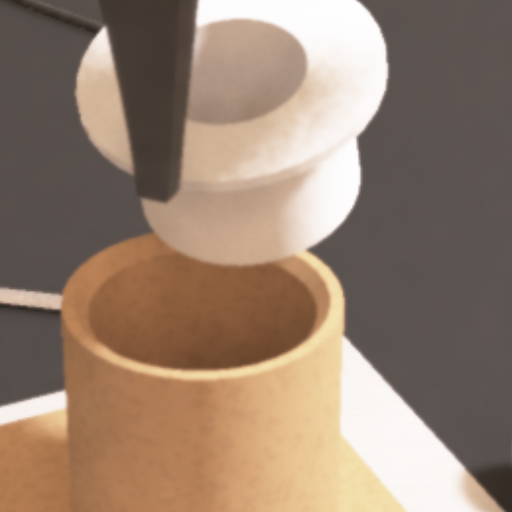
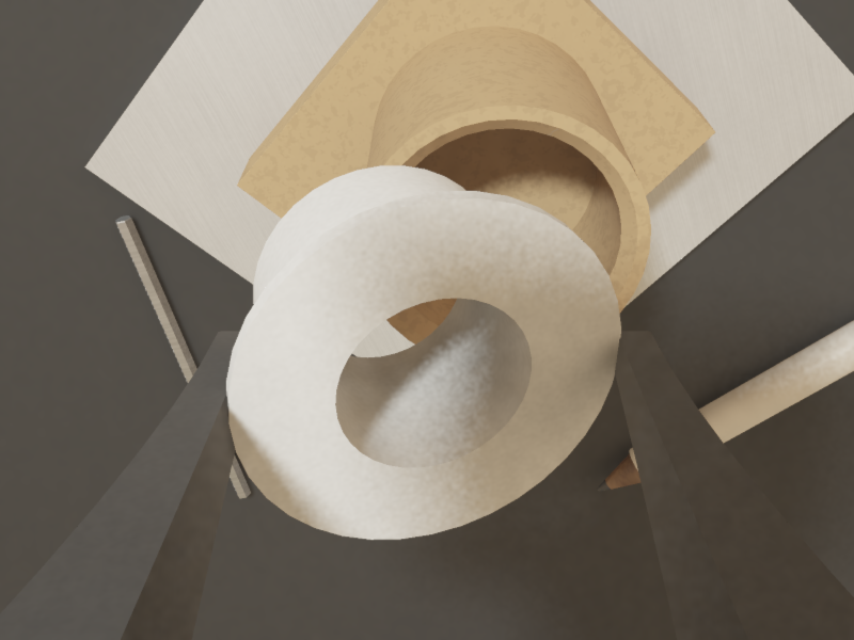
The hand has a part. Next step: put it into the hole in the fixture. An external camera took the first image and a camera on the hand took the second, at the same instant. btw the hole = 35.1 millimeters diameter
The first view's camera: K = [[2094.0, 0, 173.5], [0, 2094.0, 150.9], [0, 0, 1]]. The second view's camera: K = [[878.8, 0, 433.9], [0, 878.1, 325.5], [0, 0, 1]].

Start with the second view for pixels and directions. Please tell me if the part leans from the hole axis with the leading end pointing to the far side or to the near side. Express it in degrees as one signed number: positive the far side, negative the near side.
0
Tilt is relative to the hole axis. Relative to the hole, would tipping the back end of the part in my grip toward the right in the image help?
No
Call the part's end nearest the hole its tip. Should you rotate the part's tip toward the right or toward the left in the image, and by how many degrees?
Toward the right, 18°
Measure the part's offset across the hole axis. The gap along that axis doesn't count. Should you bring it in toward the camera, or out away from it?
Out away from it
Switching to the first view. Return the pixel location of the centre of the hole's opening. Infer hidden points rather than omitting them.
(202, 299)
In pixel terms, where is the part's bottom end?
(250, 183)
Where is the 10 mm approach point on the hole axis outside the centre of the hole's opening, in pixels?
(201, 242)
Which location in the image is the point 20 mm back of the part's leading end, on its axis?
(233, 90)
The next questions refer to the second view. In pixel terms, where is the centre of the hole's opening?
(503, 248)
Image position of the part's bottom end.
(381, 285)
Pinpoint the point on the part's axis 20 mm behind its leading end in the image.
(425, 367)
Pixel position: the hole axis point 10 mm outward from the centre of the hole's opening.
(508, 282)
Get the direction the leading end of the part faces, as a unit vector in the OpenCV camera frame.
[-0.31, -0.52, 0.80]
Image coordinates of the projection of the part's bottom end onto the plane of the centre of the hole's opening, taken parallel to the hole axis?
(385, 246)
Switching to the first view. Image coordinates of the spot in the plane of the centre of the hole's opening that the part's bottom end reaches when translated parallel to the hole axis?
(250, 246)
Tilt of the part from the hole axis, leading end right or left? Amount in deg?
Right, 7°
